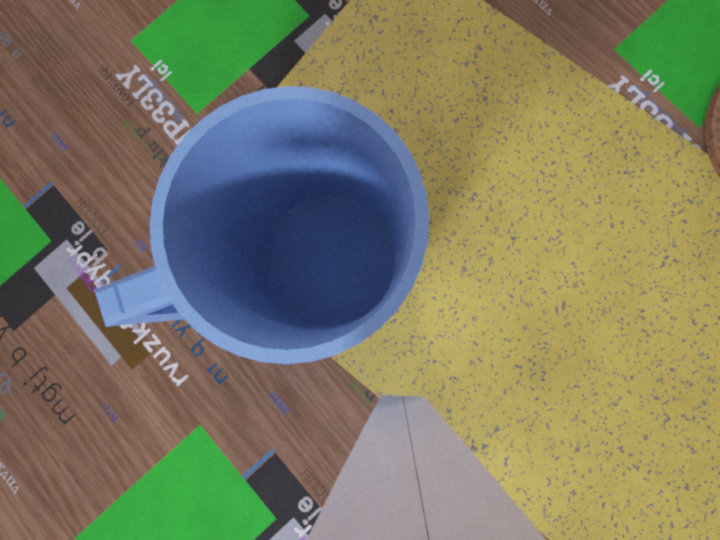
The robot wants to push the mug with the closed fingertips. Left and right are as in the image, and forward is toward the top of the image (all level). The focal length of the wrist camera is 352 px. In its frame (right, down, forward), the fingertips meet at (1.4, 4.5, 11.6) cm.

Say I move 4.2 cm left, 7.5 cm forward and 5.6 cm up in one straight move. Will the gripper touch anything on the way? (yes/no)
yes

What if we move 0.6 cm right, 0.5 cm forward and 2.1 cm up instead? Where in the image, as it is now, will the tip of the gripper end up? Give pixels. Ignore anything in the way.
(430, 410)

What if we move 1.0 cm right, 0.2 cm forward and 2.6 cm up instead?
(449, 431)

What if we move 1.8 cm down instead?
(398, 392)

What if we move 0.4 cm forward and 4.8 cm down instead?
(393, 366)

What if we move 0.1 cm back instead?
(401, 409)

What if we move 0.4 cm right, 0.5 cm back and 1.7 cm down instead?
(410, 406)

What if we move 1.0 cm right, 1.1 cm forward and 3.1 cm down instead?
(419, 356)
